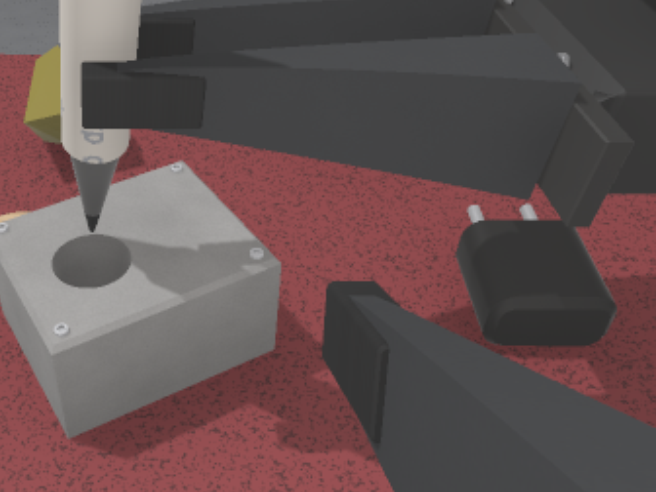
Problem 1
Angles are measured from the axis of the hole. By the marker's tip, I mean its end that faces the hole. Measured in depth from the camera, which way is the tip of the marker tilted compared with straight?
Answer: Away from the camera

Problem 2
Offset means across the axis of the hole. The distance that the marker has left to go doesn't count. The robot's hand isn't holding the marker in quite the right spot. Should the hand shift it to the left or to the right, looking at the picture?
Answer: It should shift it to the left.

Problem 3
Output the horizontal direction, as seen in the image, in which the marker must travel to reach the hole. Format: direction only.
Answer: left

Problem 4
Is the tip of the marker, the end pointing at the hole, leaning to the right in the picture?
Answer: No

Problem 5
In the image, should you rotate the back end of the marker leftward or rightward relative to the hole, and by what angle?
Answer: Leftward, 5.7°

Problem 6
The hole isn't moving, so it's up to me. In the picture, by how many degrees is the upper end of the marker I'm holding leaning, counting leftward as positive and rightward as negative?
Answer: -5.7°

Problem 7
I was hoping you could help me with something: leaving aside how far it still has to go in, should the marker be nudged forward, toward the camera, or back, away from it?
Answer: forward

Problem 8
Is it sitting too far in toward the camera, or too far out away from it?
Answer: Too far out away from it

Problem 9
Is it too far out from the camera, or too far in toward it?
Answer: Too far out from the camera, 12 mm.
